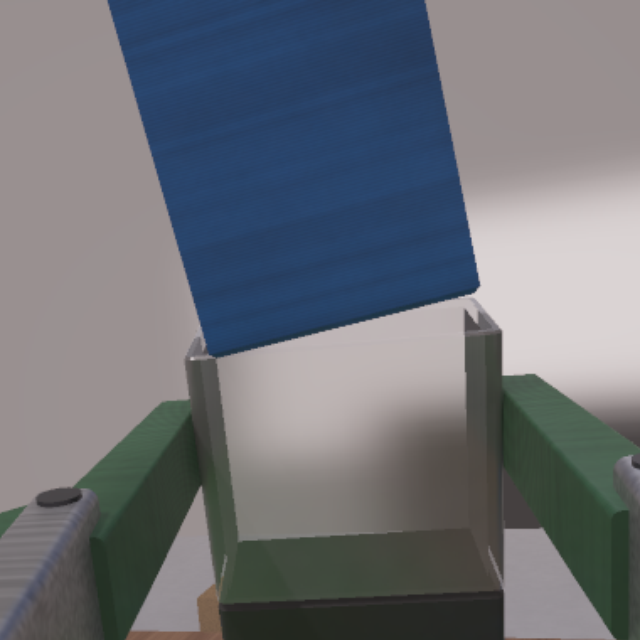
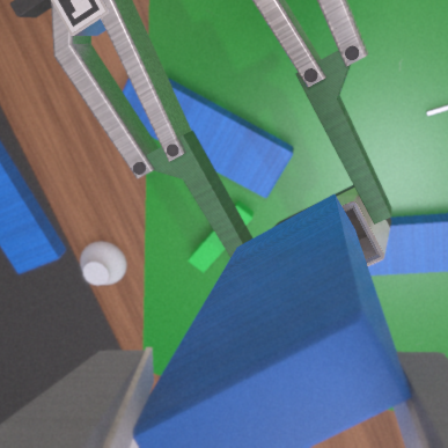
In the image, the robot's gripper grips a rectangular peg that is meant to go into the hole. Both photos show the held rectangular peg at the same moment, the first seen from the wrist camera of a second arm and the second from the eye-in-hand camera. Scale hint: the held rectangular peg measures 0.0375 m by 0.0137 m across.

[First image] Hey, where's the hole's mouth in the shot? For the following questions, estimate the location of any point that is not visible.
[337, 325]

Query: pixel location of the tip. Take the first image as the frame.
[340, 318]

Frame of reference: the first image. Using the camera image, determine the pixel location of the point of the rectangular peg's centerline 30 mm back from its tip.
[288, 105]

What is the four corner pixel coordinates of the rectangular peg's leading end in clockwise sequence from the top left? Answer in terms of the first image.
[224, 340], [457, 280], [473, 293], [217, 358]

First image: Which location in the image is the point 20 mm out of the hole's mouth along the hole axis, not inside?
[327, 193]

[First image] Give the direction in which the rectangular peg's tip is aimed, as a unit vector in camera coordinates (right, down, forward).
[0.27, 0.93, 0.26]

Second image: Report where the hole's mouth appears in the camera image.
[310, 257]

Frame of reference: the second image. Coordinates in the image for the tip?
[295, 237]

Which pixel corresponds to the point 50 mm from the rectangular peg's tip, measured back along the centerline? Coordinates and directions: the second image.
[288, 279]

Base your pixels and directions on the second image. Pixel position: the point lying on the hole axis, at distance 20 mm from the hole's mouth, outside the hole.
[299, 274]

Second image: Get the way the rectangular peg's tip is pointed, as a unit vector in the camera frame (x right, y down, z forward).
[0.10, -0.09, 0.99]

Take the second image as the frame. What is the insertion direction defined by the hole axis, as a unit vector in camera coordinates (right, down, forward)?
[0.26, -0.12, 0.96]

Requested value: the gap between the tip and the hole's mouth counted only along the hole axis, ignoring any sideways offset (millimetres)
3.2 mm

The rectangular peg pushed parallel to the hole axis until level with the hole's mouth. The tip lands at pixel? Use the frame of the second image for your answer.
[297, 235]

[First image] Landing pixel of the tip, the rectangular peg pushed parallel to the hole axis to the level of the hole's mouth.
[342, 340]

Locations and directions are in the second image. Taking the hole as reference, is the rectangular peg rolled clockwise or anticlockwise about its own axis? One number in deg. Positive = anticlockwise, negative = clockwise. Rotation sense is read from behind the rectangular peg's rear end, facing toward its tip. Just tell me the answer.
1

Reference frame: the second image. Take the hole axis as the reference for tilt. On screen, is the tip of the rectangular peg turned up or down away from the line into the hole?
down

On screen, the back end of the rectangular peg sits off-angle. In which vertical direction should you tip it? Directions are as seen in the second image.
Down

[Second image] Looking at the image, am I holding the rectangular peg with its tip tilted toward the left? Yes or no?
Yes

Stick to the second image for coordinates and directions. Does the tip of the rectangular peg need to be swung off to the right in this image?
Yes.

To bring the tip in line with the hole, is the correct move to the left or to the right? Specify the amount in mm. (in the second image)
right, 4.5 mm

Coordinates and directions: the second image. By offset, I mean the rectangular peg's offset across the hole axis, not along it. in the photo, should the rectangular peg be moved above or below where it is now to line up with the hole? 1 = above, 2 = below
2

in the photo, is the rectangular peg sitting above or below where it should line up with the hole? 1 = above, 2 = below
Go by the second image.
1

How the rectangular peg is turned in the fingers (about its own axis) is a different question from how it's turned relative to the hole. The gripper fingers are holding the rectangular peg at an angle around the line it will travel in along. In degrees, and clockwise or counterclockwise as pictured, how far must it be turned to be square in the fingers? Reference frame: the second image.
29 degrees, clockwise

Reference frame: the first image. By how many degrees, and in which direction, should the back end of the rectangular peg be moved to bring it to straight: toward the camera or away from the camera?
3°, toward the camera

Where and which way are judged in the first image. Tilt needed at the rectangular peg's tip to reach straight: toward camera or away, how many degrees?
Away, 3°
